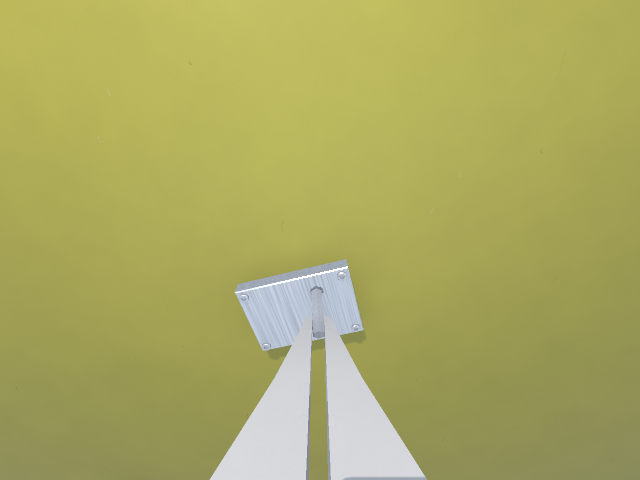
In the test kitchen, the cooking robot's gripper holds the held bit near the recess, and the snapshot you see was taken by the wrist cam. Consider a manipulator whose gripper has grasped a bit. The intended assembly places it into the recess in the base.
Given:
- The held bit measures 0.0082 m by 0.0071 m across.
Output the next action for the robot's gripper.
Swing the bit's back end 7 degrees toward the viewer, pivoting on its tip. Turn it 15 degrees anticlockwise, as seen from its back end. Move the bit 0.17 cm away from the viewer. Then push it straight in.
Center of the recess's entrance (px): (317, 292)
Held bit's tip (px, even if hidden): (316, 292)
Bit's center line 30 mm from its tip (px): (318, 326)
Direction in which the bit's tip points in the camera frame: [-0.05, -0.52, 0.85]
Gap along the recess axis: 0.23 cm
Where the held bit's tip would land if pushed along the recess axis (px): (316, 290)
